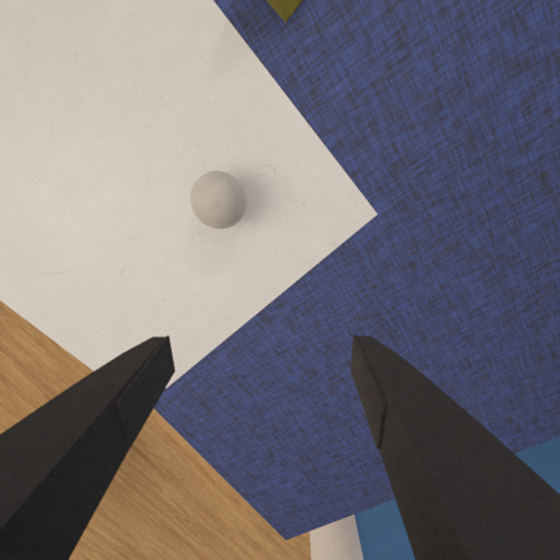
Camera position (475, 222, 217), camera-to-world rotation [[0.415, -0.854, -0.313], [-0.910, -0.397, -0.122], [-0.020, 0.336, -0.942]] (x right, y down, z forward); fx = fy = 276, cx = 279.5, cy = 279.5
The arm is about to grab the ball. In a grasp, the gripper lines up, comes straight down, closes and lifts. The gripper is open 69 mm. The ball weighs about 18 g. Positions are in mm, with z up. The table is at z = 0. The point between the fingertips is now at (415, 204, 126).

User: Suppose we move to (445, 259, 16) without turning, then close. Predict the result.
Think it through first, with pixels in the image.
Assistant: Open fingertips: (171, 200) and (269, 199)
Their height above the table: 16 mm
Way in: clear.
The fingers overlap it by 22 mm from their tips.
Width at the pads: 38 mm
Once gripped, the pads press on it head-on.
Weight: about 18 g
Center of mass: (219, 200), 0 mm horizontally from the middle of where it's gripped
The pads can hold that.
Answer: It's held firmly, and lifts cleanly.
